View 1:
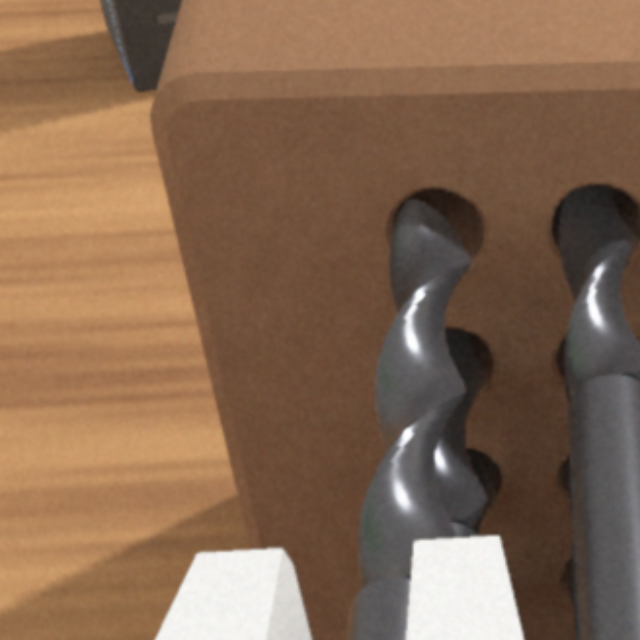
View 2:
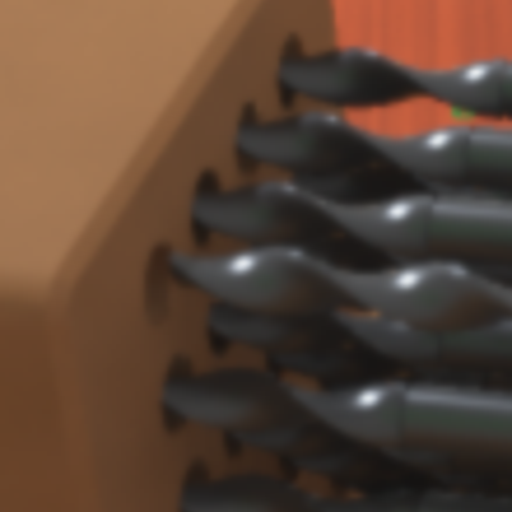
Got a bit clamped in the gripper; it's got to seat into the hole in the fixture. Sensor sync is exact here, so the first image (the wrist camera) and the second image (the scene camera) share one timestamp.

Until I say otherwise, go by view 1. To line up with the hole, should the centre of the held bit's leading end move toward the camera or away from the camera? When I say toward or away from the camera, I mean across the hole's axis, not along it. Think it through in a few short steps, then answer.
View 1: leading end at (433, 230), hole at (437, 234)
View 2: leading end at (180, 270), hole at (159, 283)
Let g be the gap along the axis, d the offset away from view 1's camera, and s the offset to the right in view 1
s ≈ -0.3 mm
In view 1 it looks -0.2 mm out along the axis: 0.53 g + 0.85 d = -0.2
In view 2 it looks 1.3 mm out along the axis: 0.93 g + 0.17 d + 0.31 s = 1.3
Solving: g = 1.7 mm, d = -1.3 mm
Final answer: away

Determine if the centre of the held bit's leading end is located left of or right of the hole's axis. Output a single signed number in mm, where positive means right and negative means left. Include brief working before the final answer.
Leading end at (433, 230), hole at (437, 234)
Gap along the axis ≈ 1.7 mm
Pushed straight in, it lands at (433, 214)
Its miss has a component of 4.6 px left
Scale that way ≈ 16.81 px/mm
Offset = 4.6 / 16.81 = 0.3 mm
Final answer: -0.3

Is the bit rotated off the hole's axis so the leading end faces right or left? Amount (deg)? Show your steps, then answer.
Leading end at (433, 230)
30 mm back along its center line: (404, 584)
If it were straight, that would be at (417, 583)
The difference has a component of 12.7 px left
At about 21.72 px/mm, that's 12.7 / 21.72 = 0.6 mm
Its rear end leans asin(0.6 / 30) = 1° that way, so its leading end points right
Final answer: right, 1°
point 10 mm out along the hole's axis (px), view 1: (433, 331)
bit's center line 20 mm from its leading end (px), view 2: (450, 299)
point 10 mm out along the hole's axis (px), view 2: (293, 295)
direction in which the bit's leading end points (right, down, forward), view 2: [-0.97, -0.09, 0.23]
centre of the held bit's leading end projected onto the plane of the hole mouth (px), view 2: (156, 268)
